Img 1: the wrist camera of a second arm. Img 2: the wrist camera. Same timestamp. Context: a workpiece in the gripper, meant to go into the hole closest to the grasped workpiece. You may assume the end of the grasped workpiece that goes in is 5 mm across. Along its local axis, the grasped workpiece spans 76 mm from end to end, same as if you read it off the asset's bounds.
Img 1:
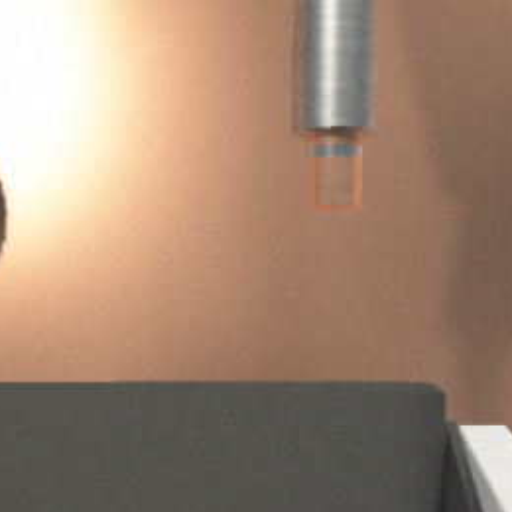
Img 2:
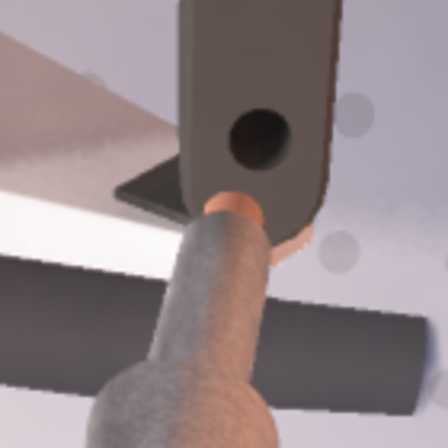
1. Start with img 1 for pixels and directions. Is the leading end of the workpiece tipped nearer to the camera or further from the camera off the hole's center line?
Further
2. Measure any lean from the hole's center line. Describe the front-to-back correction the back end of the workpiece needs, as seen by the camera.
Leaning away from the camera
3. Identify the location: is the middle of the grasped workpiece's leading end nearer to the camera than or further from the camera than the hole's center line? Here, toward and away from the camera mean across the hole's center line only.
Nearer
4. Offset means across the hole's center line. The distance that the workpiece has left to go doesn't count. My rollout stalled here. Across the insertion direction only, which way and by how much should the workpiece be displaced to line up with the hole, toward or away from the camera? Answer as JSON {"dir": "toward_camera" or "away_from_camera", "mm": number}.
{"dir": "away_from_camera", "mm": 3}
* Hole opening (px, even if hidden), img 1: (331, 387)
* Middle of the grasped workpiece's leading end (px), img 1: (332, 208)
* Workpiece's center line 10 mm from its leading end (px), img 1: (334, 88)
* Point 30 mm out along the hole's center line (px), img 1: (332, 57)
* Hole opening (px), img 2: (260, 140)
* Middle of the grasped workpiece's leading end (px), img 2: (233, 219)
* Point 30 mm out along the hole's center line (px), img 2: (282, 310)
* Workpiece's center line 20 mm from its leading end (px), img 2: (205, 342)
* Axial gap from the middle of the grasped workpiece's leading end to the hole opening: 16 mm
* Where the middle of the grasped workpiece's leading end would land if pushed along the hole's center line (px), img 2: (225, 136)
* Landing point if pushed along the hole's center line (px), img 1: (331, 384)
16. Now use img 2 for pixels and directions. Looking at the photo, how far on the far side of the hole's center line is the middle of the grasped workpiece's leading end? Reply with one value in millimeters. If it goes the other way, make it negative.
-1
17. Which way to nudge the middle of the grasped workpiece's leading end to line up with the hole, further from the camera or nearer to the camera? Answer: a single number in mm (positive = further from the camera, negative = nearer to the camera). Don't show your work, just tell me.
+1
